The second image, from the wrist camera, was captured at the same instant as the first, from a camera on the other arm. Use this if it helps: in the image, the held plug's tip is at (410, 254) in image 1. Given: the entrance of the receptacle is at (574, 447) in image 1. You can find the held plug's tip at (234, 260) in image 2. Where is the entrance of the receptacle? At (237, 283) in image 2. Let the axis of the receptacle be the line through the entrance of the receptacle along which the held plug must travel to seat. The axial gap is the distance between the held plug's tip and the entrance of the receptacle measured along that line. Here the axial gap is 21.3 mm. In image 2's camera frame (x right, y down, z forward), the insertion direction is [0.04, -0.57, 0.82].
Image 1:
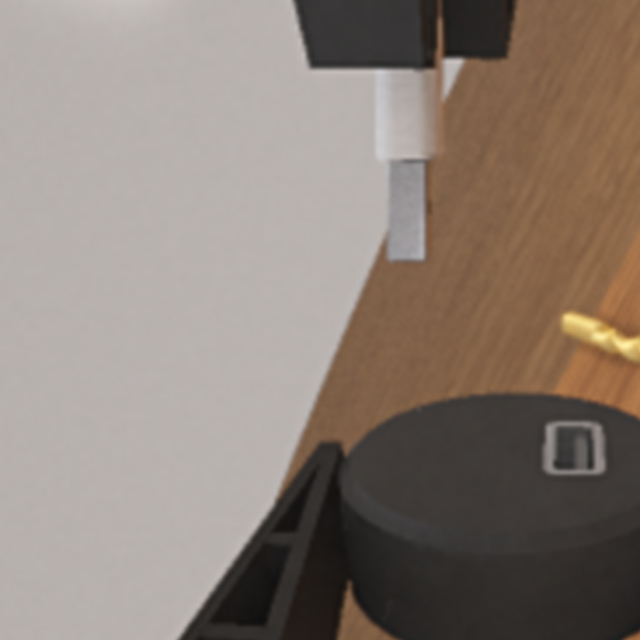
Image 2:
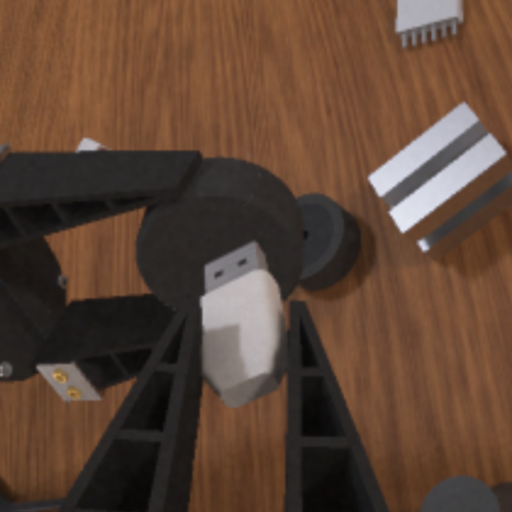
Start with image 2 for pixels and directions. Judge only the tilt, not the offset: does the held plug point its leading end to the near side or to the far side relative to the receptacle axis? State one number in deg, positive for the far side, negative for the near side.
4

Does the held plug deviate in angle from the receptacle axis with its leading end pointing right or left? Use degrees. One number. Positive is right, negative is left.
-7

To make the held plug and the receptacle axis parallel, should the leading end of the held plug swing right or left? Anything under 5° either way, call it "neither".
Right

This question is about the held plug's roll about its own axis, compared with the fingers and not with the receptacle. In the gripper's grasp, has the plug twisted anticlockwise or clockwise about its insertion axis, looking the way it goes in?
Anticlockwise

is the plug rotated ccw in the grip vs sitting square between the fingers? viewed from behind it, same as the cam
yes

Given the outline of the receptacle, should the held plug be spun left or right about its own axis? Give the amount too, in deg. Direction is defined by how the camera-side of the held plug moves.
4° right

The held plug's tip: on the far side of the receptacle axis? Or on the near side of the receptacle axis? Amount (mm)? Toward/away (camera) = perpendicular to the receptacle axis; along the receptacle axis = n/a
22.8 mm to the near side
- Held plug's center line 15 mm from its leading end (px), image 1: (410, 134)
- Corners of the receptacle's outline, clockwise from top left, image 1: (554, 426), (593, 426), (595, 470), (553, 470)
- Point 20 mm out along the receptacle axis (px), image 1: (576, 288)
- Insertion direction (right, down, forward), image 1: [0.00, 0.94, 0.34]
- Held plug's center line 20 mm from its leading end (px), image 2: (241, 321)
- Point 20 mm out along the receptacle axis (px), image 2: (231, 338)
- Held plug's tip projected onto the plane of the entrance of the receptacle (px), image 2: (240, 205)
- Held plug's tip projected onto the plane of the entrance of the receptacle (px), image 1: (417, 412)
